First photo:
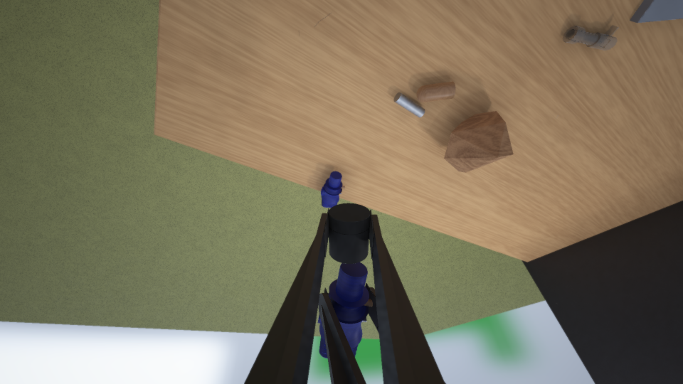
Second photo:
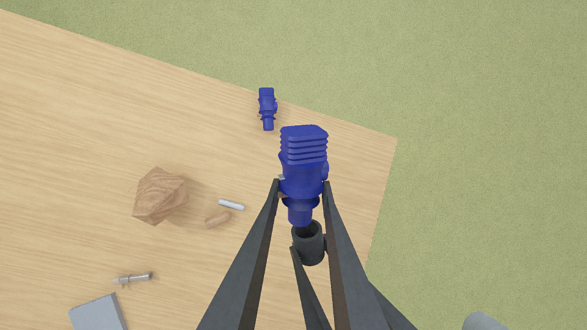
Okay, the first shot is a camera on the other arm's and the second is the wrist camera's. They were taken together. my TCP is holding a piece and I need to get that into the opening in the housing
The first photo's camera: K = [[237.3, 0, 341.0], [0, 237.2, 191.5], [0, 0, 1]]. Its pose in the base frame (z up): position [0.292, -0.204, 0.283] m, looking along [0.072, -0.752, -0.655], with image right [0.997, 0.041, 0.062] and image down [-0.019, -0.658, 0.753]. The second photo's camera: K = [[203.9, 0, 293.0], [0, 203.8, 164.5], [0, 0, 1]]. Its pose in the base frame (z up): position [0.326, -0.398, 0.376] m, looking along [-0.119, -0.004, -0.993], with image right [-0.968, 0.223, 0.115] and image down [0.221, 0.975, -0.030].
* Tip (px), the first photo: [354, 268]
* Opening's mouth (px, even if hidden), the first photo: [348, 251]
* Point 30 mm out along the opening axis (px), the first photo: [347, 287]
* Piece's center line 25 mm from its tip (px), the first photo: [347, 297]
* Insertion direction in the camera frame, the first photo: [0.01, -0.93, -0.37]
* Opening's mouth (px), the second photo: [306, 228]
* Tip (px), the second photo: [299, 218]
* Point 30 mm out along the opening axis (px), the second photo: [301, 199]
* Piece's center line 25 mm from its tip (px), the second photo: [300, 192]
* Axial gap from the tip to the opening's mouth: 13.0 mm
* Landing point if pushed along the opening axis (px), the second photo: [301, 230]
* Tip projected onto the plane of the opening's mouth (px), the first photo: [354, 251]

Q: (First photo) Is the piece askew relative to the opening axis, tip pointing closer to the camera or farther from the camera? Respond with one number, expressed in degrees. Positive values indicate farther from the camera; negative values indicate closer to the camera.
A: 4

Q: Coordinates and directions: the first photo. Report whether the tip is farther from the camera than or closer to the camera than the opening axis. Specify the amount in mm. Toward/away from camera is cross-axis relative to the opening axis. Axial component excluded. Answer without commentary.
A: 0.1 mm closer

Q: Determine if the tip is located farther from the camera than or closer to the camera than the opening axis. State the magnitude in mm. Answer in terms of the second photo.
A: 1.2 mm closer

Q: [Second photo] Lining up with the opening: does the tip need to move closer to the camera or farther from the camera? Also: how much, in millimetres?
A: 1.2 mm farther
